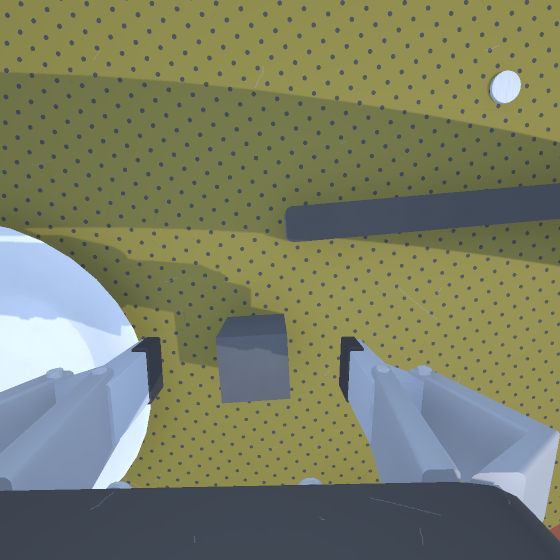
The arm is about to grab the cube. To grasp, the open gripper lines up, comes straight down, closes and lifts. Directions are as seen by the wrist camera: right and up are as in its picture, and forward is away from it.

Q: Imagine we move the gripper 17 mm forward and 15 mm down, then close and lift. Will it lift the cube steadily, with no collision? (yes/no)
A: no

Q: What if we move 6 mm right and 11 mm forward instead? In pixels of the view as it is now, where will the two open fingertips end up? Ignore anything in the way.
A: (183, 356) and (346, 355)

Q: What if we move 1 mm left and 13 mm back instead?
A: (148, 371) and (344, 369)

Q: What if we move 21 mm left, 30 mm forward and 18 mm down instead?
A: (149, 376) and (294, 375)

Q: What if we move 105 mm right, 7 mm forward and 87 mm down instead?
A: (371, 526) and (535, 522)

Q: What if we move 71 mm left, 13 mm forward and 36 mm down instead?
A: (42, 421) and (205, 419)

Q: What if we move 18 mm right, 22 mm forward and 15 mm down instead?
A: (210, 377) and (361, 376)

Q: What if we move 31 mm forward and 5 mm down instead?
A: (184, 355) and (328, 354)

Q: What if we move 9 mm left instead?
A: (144, 362) and (321, 361)
